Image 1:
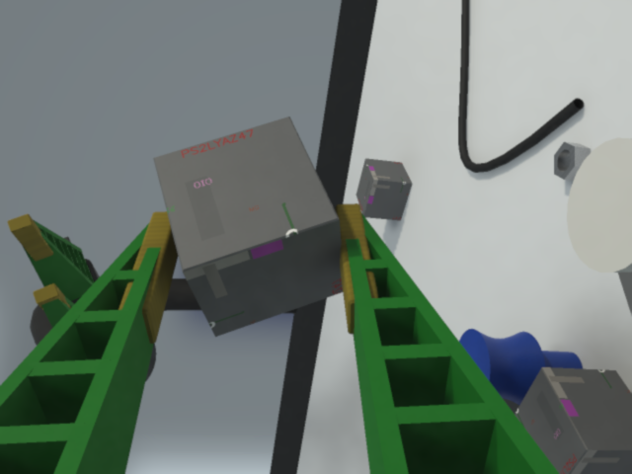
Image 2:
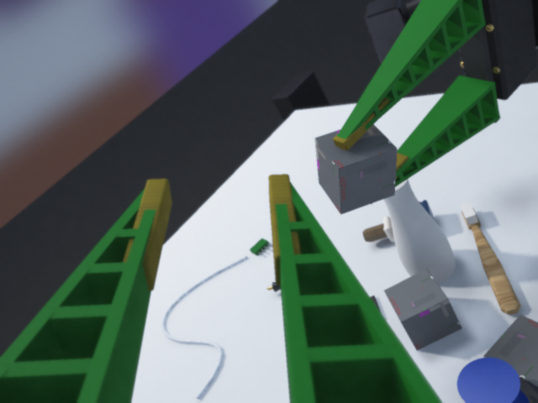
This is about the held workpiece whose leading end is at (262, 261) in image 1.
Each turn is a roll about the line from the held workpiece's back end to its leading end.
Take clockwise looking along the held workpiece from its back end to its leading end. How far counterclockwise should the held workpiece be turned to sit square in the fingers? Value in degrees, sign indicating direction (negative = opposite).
-17

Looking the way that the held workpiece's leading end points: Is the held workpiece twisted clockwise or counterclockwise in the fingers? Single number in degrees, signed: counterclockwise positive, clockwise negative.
17

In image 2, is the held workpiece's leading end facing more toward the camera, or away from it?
Toward

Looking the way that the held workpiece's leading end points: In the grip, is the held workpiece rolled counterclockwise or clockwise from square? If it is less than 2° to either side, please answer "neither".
Counterclockwise

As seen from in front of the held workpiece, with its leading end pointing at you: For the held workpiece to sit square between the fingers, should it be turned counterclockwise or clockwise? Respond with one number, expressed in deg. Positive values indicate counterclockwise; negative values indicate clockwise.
17
